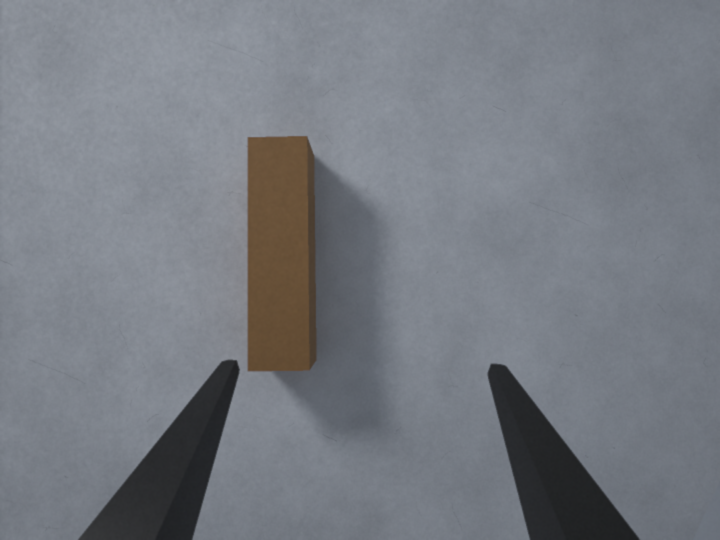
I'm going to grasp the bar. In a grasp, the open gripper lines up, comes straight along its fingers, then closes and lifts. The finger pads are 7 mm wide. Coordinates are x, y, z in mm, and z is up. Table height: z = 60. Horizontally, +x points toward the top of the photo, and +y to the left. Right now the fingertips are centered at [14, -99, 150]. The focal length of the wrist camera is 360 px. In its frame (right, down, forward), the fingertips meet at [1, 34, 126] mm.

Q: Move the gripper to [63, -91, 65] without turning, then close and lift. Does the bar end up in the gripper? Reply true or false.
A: false

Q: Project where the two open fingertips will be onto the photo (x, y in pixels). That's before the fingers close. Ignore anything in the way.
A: [276, 253] and [423, 255]

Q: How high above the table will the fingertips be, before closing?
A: 5 mm

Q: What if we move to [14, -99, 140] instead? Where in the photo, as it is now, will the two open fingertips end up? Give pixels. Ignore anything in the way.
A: [247, 361] and [479, 364]

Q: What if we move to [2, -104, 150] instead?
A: [250, 399] and [502, 403]
